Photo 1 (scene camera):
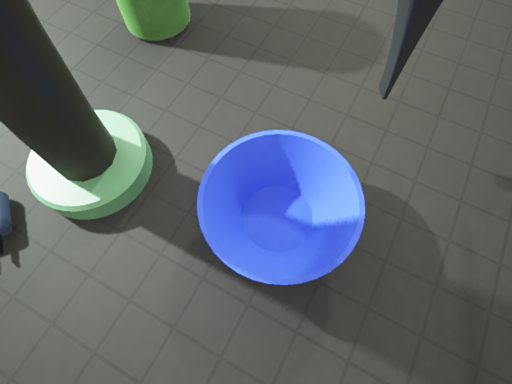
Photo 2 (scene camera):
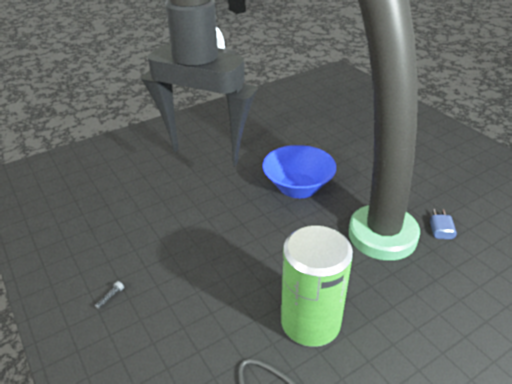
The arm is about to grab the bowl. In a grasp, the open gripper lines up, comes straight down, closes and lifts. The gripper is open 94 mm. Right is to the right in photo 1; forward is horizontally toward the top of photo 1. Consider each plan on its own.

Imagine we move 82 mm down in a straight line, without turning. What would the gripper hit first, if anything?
The table

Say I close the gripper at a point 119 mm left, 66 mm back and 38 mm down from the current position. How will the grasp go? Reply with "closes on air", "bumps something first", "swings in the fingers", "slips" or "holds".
bumps something first
